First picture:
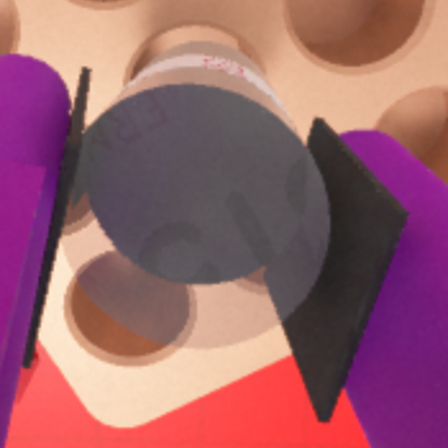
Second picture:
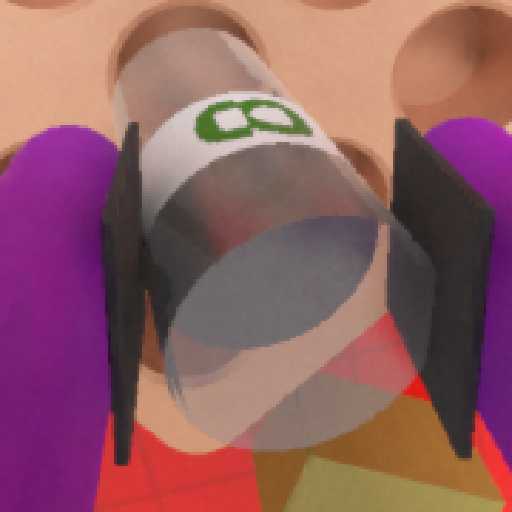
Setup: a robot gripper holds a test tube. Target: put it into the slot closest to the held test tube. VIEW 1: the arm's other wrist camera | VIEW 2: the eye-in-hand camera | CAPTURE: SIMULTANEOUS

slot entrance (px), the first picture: (195, 91)
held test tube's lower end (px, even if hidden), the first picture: (201, 111)
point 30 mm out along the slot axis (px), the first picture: (214, 151)
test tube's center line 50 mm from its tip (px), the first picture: (188, 215)
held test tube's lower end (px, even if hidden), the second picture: (192, 103)
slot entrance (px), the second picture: (189, 79)
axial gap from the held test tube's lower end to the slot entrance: 12.5 mm
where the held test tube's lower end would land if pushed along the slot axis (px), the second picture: (189, 80)
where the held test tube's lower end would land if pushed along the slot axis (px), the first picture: (195, 91)

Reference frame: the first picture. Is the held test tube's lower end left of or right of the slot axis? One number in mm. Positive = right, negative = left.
0.1

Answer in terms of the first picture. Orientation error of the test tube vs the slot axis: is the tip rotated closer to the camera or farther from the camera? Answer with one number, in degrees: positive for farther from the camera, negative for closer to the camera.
9

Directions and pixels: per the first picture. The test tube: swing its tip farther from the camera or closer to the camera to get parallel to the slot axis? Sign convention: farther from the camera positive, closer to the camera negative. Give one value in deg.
-9

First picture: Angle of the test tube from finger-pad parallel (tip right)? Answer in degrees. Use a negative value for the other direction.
11

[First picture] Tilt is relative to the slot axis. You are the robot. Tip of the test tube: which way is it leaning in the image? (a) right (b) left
a

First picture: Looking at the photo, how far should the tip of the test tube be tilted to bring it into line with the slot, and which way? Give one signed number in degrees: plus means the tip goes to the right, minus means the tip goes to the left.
-5°

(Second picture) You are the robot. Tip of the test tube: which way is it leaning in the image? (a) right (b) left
b
